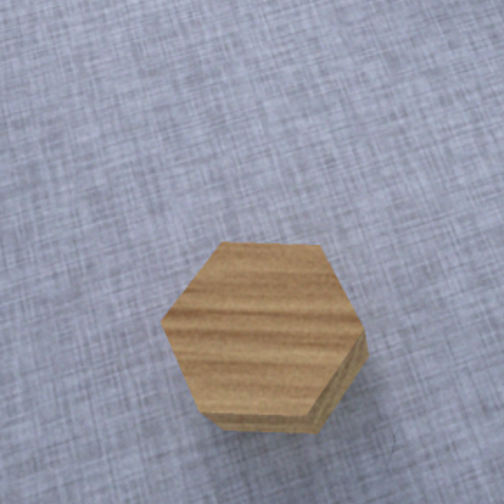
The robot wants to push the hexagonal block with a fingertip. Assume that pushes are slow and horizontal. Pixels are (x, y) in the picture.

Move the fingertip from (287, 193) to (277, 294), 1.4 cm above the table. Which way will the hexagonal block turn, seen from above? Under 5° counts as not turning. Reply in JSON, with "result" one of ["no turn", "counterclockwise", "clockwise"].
{"result": "no turn"}
